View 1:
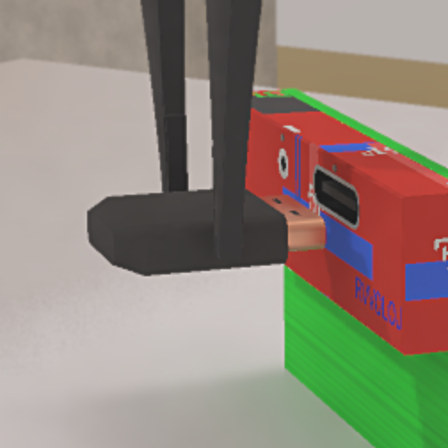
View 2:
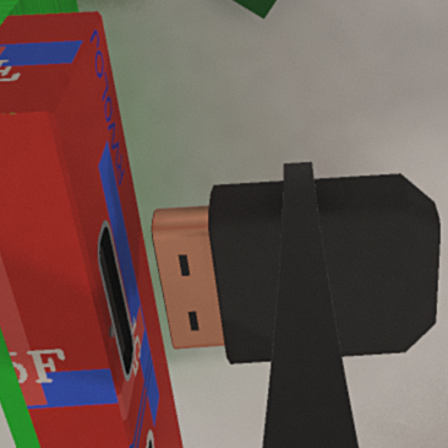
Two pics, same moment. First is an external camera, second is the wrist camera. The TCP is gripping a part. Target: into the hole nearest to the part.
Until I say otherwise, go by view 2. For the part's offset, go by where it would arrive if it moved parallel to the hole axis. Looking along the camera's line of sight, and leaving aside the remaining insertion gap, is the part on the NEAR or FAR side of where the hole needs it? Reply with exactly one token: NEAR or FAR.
FAR
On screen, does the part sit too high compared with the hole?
Yes
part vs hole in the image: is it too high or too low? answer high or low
high
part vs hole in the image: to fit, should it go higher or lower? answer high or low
low
